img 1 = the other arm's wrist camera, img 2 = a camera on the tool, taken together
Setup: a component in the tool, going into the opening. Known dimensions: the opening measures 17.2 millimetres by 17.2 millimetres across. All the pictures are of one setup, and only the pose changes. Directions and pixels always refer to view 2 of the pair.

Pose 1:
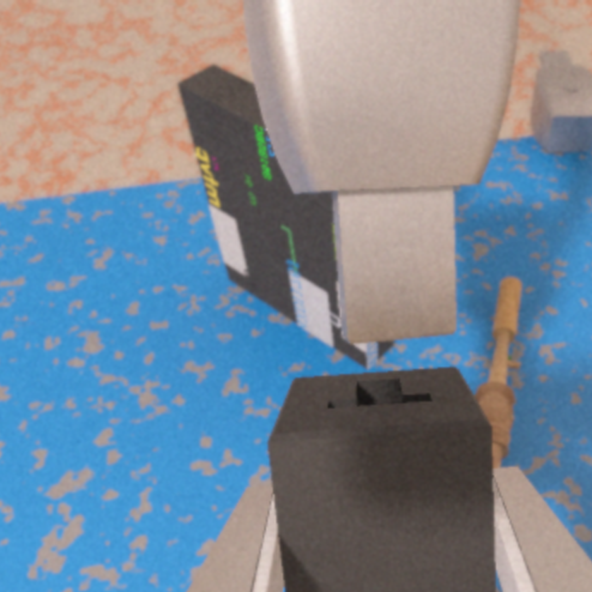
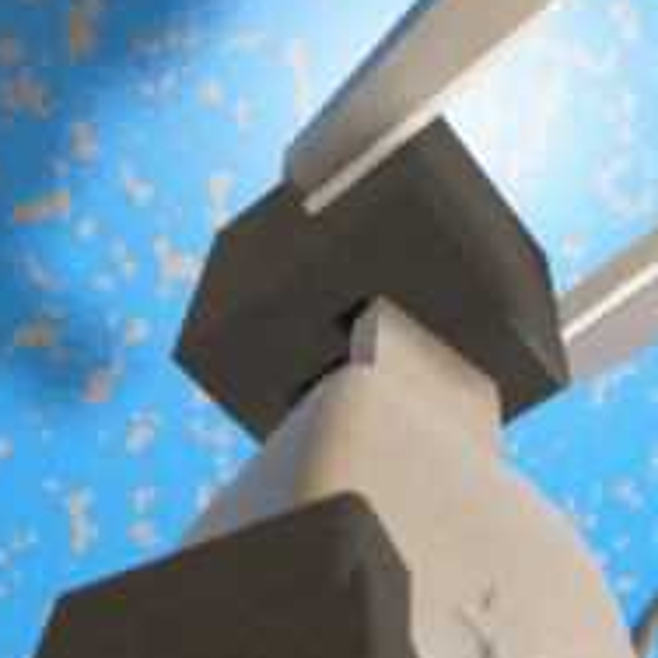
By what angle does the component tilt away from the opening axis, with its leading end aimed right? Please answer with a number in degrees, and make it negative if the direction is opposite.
0.1
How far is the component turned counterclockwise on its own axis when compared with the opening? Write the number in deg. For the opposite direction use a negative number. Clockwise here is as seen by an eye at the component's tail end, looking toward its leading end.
12.3
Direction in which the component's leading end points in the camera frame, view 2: [0.00, -0.60, 0.80]

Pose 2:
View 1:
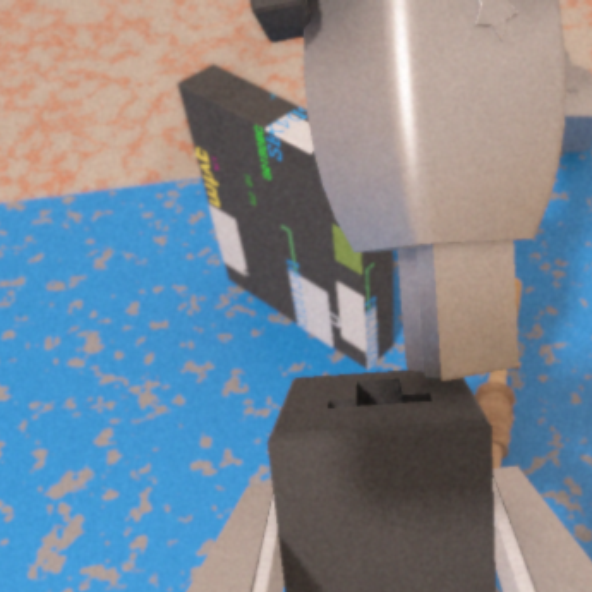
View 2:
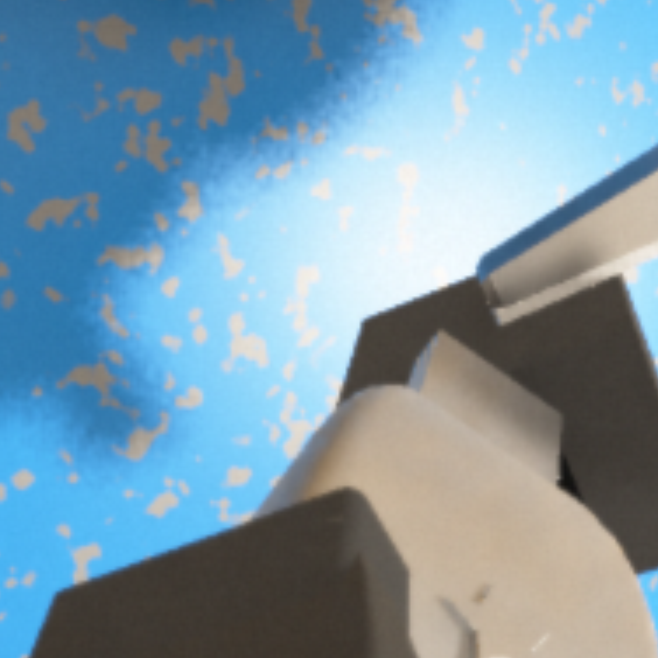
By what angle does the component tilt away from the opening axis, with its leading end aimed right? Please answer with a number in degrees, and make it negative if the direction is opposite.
4.5
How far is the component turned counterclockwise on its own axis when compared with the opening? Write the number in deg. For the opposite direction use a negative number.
31.6
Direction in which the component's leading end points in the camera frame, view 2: [0.13, -0.53, 0.84]

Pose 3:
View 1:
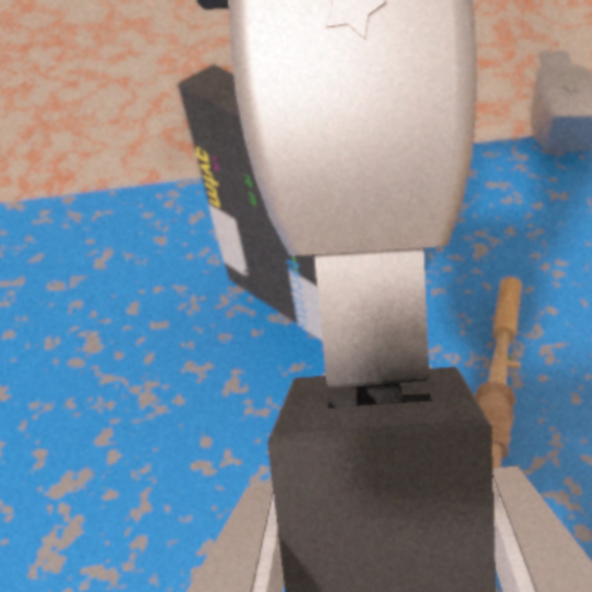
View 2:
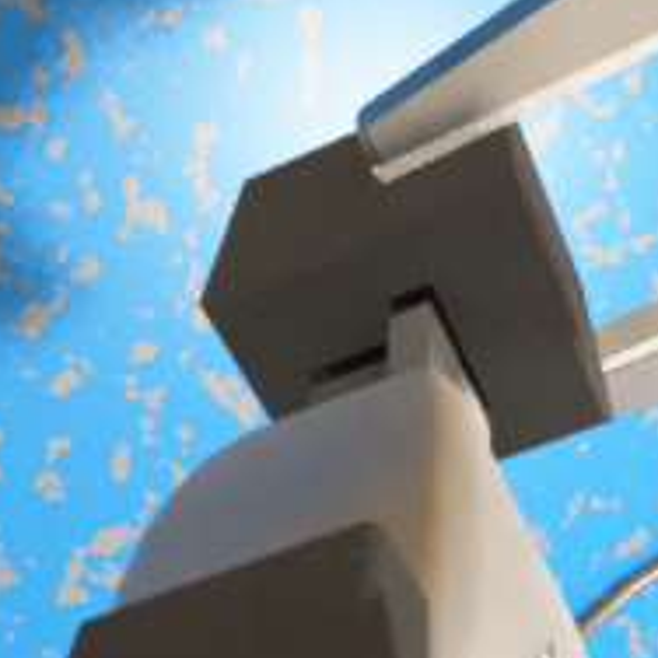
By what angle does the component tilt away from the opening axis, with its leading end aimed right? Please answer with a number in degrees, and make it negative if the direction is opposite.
0.0
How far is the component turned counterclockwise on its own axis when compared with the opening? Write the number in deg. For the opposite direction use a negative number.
0.0
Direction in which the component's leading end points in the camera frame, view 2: [0.00, -0.60, 0.80]

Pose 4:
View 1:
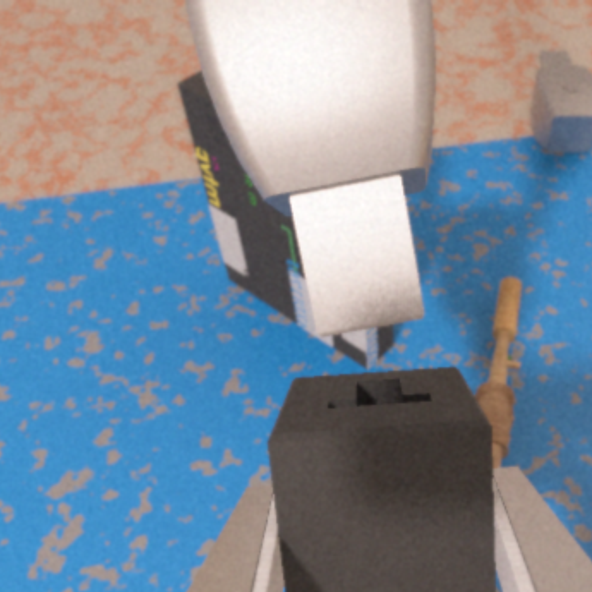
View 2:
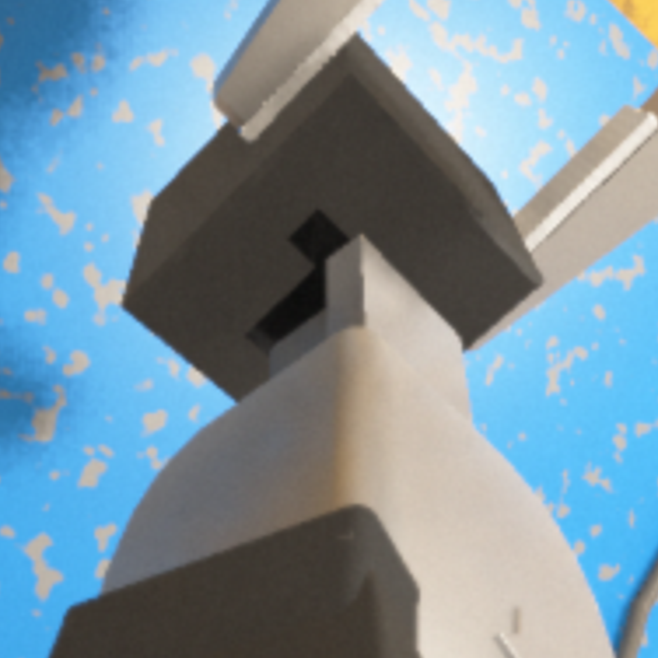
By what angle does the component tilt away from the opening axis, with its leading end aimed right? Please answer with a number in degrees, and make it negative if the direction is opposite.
2.9
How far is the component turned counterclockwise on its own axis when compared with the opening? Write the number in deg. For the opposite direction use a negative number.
-3.6
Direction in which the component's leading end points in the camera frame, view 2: [-0.07, -0.70, 0.71]

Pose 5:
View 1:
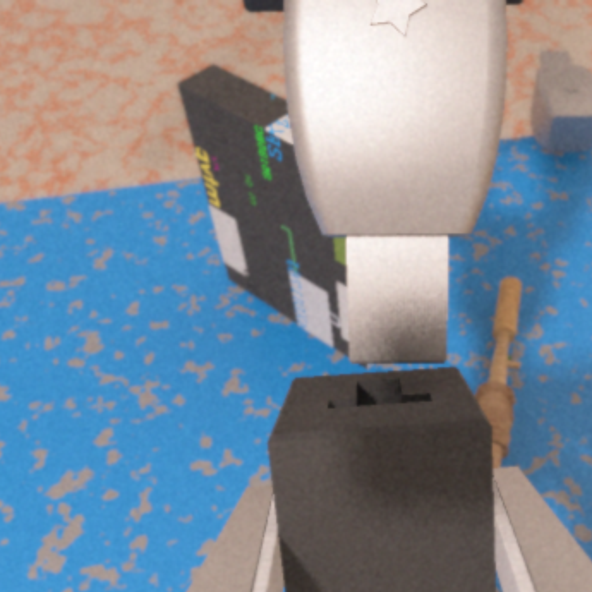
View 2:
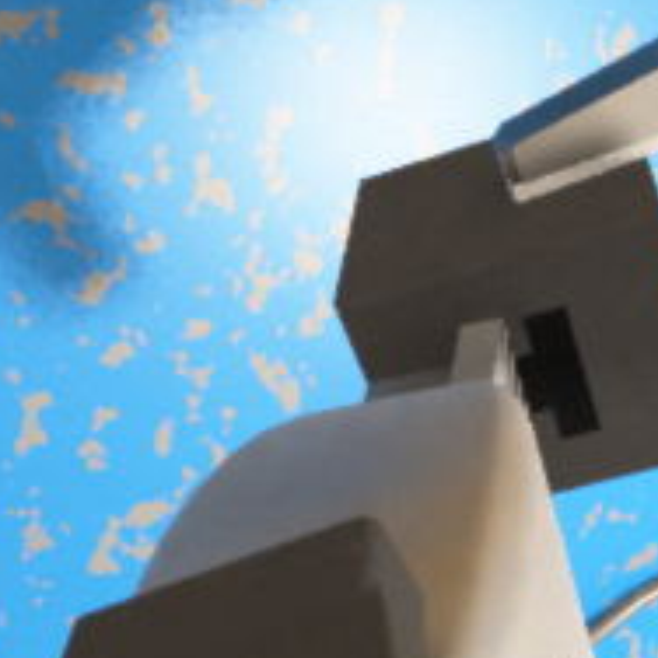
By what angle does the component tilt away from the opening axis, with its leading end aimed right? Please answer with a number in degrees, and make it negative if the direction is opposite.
4.7
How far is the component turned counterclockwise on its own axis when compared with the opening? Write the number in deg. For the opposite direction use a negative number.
-2.5
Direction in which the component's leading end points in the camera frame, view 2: [0.11, -0.58, 0.81]
